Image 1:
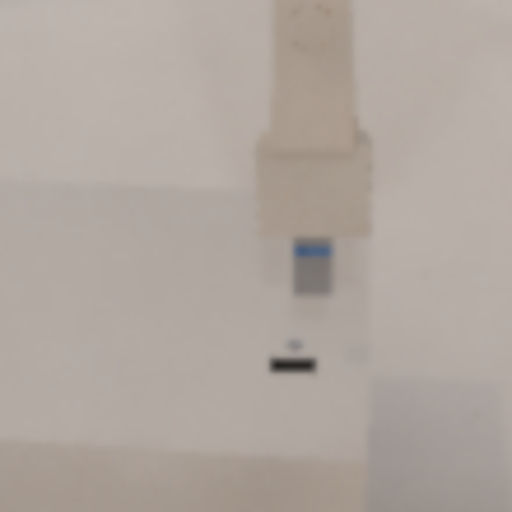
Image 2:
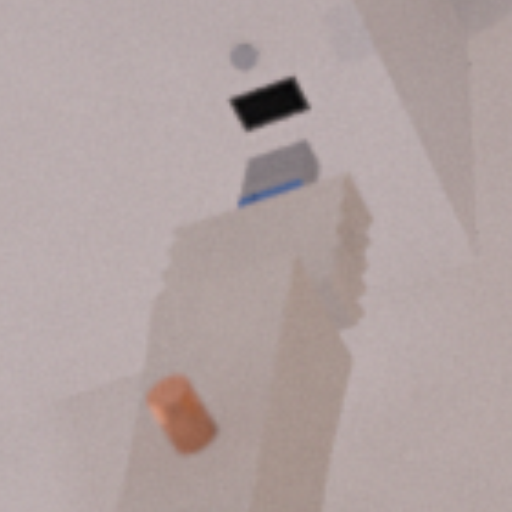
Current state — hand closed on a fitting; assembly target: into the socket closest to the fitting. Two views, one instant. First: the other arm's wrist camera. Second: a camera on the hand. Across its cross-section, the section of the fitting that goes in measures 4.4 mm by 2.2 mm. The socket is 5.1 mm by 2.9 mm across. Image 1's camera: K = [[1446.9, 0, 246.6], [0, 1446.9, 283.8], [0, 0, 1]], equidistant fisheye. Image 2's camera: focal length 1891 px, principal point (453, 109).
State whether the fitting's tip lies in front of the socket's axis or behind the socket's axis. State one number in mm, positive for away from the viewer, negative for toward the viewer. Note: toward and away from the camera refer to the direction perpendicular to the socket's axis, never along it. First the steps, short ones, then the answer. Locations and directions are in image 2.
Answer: Image 2: leading end at (284, 161), socket at (269, 104)
Image 1: leading end at (313, 290), socket at (292, 365)
Let g be the gap along the axis, d the offset away from image 2's camera, and s the offset to the right in image 2
s ≈ 1.5 mm
In image 2 it looks 3.7 mm out along the axis: 0.51 g + 0.86 d - 0.01 s = 3.7
In image 1 it looks 8.5 mm out along the axis: 0.85 g - 0.44 d - 0.28 s = 8.5
Solving: g = 9.7 mm, d = -1.5 mm
Final answer: -1.5

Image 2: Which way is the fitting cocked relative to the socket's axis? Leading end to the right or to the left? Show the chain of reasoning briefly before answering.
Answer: Leading end at (284, 161)
30 mm back along its center line: (231, 456)
If it were straight, that would be at (249, 453)
The difference has a component of 18.2 px to the left
At about 18.29 px/mm, that's 18.2 / 18.29 = 1.0 mm
Its back end leans asin(1.0 / 30) = 2° that way, so its leading end points to the right
Final answer: right

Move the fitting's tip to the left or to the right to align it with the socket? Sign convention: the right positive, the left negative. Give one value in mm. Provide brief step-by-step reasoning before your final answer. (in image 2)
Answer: Leading end at (284, 161), socket at (269, 104)
Gap along the axis ≈ 9.7 mm
Pushed straight in, it lands at (292, 89)
Its miss has a component of 20.9 px to the right
Scale that way ≈ 13.74 px/mm
Offset = 20.9 / 13.74 = 1.5 mm
Final answer: -1.5

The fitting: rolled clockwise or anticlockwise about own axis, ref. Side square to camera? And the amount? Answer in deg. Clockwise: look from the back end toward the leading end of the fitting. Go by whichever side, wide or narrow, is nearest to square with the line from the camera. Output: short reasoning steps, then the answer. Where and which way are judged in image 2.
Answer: Across its leading end, its midline runs from (254, 170) to (313, 151)
Square to the camera, that would run from (252, 155) to (316, 166)
So it's rolled about 33° anticlockwise
Final answer: 33 degrees anticlockwise

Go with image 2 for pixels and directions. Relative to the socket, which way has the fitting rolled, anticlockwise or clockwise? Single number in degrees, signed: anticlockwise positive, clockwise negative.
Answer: 0
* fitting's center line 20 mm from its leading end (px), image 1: (313, 126)
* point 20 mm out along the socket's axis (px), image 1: (298, 209)
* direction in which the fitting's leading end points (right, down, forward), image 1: [0.02, 0.89, 0.46]
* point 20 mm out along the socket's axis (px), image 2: (248, 263)
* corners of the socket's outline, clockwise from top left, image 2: (230, 100), (293, 77), (309, 108), (246, 130)
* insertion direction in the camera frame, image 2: [-0.01, -0.51, 0.86]
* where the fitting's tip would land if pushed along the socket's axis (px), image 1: (310, 364)
